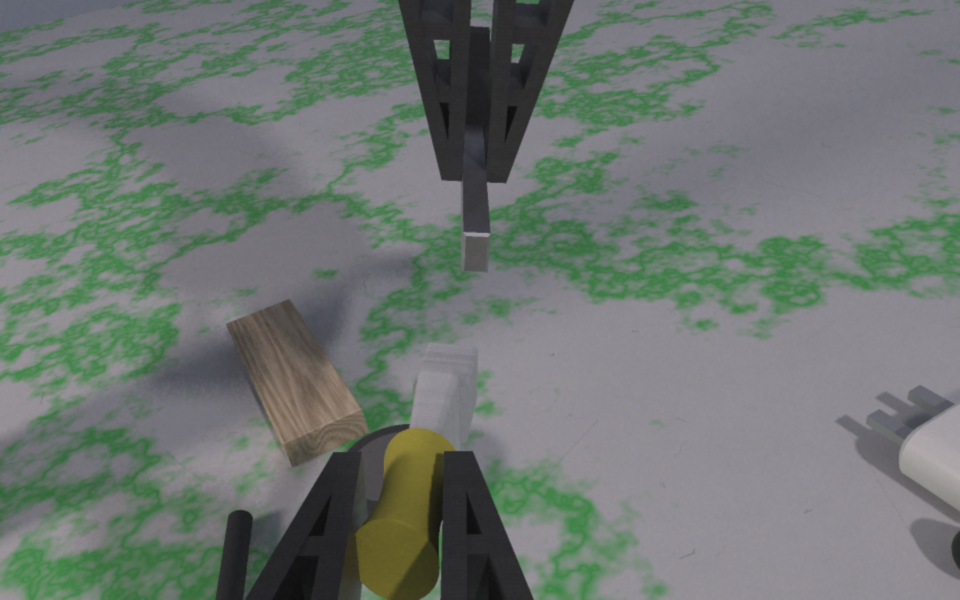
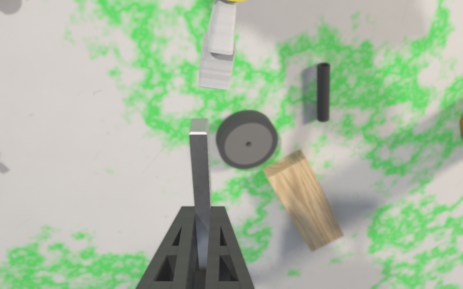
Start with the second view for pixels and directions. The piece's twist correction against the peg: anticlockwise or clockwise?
The twist correction is clockwise.
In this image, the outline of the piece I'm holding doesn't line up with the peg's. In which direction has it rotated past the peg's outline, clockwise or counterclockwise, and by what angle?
Counterclockwise, 3°.
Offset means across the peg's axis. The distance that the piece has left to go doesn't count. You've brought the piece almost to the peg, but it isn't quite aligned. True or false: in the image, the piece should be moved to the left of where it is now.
True
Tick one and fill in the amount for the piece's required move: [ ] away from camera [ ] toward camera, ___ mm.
Toward camera, 23.4 mm
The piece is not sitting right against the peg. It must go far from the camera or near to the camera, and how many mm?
Near to the camera, by 23.4 mm.
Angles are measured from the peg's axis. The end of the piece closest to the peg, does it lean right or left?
It leans left.
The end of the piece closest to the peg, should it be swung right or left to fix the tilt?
It should be swung right.
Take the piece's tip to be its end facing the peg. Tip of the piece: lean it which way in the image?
Right
